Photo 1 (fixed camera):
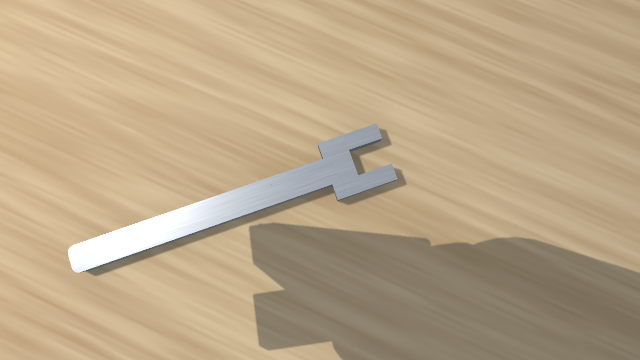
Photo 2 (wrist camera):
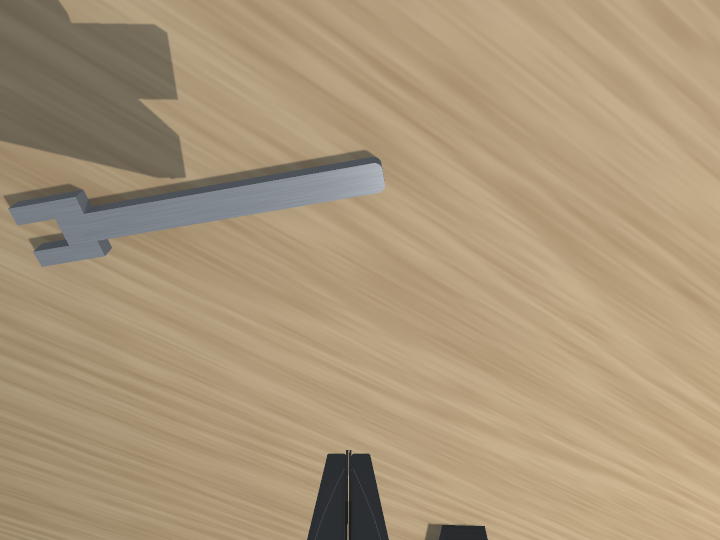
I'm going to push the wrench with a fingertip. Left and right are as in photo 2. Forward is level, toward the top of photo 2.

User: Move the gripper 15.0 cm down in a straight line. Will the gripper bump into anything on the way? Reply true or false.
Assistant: true
